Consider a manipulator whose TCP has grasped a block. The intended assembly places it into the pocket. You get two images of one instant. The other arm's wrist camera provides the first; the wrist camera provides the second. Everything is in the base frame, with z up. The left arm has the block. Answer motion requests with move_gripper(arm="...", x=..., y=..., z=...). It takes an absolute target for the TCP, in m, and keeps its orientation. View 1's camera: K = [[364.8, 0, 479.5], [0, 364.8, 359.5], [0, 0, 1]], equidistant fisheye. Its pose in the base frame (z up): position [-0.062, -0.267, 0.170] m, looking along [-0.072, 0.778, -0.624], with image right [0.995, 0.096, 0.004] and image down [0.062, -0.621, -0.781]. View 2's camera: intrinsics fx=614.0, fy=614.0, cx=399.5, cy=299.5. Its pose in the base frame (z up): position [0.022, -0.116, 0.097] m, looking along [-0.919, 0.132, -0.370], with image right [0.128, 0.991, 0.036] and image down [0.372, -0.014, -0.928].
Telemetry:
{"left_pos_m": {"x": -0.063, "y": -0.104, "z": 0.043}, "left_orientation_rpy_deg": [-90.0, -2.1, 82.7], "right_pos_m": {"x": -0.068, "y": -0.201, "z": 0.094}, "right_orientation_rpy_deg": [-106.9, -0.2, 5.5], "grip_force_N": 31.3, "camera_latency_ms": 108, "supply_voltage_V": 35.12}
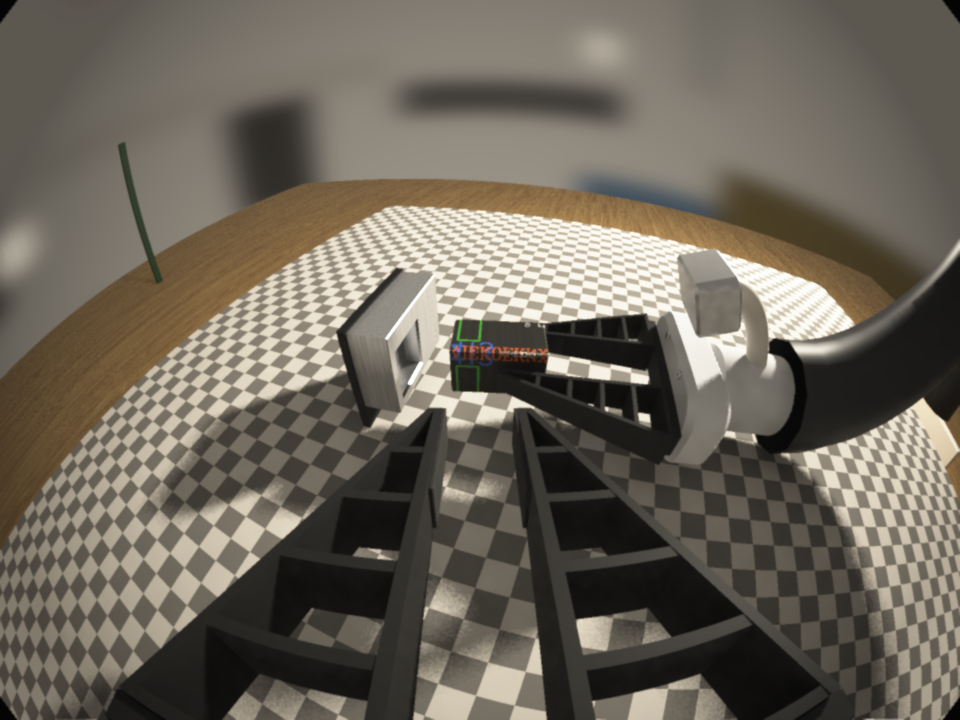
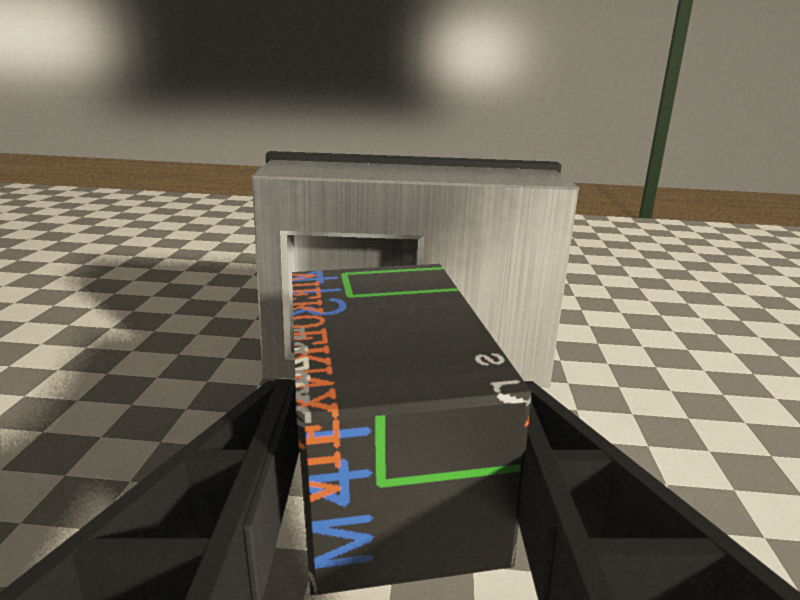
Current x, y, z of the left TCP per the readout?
{"x": -0.063, "y": -0.104, "z": 0.043}
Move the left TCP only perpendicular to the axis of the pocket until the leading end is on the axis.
move_gripper(arm="left", x=-0.064, y=-0.109, z=0.040)
